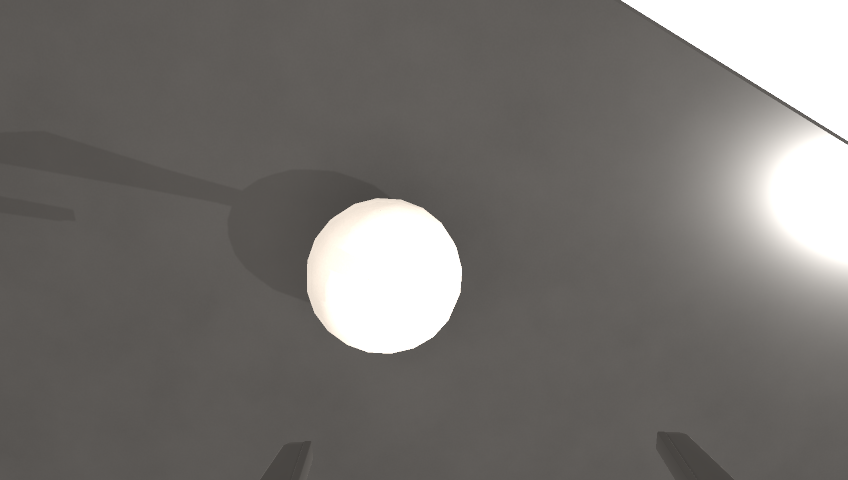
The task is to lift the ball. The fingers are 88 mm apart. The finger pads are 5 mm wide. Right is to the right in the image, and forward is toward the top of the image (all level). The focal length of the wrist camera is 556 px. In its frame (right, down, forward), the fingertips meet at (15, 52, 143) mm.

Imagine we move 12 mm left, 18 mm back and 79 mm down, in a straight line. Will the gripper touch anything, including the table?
No

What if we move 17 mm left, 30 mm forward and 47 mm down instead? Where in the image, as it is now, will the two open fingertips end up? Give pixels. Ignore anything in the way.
(284, 276) and (556, 267)

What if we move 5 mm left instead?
(292, 448) and (635, 439)

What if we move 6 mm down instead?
(317, 433) and (646, 424)

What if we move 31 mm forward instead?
(305, 337) and (670, 326)

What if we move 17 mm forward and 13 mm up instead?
(297, 419) and (686, 408)

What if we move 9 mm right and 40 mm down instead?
(363, 370) and (633, 362)

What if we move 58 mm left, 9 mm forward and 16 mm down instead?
(117, 385) and (428, 376)
